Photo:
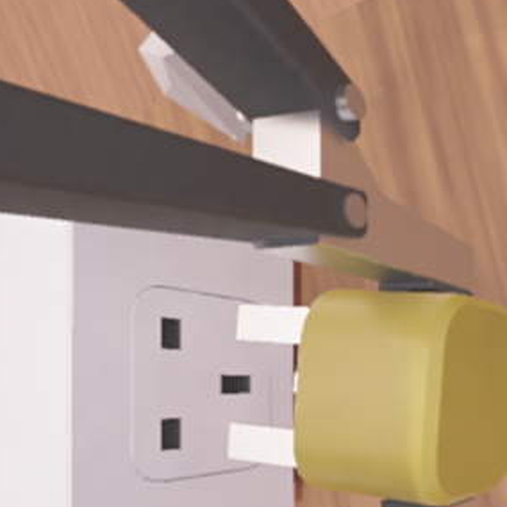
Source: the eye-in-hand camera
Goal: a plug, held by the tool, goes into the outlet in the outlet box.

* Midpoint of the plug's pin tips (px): [279, 381]
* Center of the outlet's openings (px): [209, 384]
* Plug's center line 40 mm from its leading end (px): [455, 397]
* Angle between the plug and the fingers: 90°
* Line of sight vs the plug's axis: 47°
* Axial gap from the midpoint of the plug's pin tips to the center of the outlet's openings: 30.8 mm
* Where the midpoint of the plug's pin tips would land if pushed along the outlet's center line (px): [162, 384]
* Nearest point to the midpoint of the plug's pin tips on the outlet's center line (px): [320, 381]
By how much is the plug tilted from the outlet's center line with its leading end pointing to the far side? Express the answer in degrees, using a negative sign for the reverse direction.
0
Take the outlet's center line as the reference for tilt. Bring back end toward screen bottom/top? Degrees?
Toward screen top, 5°
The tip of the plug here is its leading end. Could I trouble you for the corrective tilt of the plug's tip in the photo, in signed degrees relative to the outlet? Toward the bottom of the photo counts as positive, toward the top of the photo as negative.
+5°
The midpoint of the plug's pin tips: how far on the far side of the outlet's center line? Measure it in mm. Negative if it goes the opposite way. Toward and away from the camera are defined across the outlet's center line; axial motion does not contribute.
-11.6
